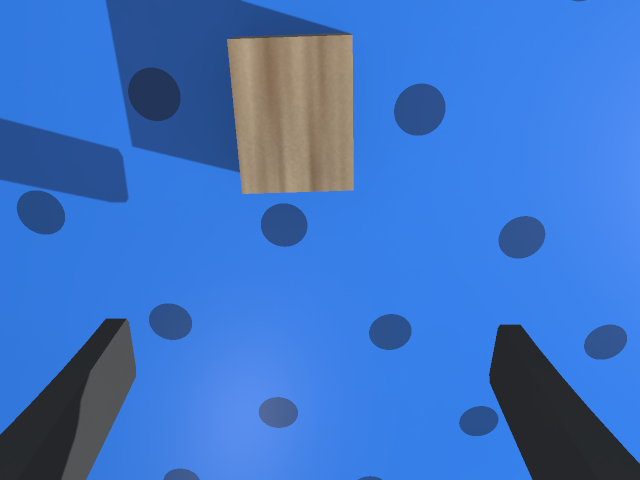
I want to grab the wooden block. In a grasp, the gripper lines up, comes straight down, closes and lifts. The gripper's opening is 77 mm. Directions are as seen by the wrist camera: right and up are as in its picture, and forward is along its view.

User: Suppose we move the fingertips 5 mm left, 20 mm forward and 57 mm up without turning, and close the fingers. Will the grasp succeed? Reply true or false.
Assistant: true
